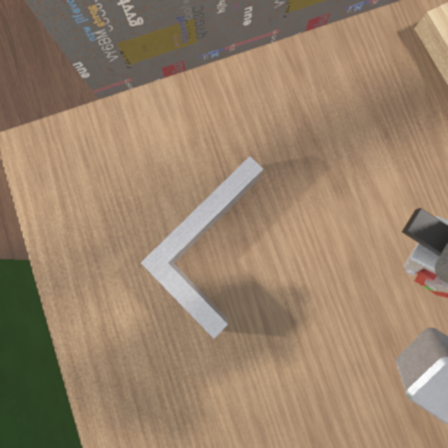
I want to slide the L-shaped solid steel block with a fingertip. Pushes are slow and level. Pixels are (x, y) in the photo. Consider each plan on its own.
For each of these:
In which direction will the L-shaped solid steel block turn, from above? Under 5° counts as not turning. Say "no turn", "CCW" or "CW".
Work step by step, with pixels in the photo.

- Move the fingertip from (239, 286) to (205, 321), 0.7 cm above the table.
Center of mass: (200, 245)
Looking along the push, its line passes 4.7 cm left of the center of mass.
Pushing on the left turns it clockwise.
Answer: CW

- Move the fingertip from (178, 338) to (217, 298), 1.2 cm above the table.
Center of mass: (200, 245)
Looking along the push, its line passes 4.1 cm right of the center of mass.
Pushing on the right turns it counterclockwise.
Answer: CCW
